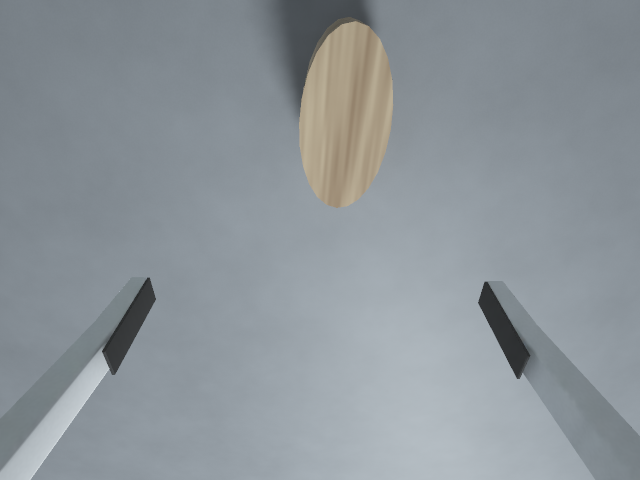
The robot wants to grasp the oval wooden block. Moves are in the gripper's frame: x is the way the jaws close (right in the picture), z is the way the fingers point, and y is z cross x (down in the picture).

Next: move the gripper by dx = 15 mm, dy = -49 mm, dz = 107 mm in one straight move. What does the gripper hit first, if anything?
Nothing

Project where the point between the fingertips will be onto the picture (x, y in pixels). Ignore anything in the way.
(350, 73)
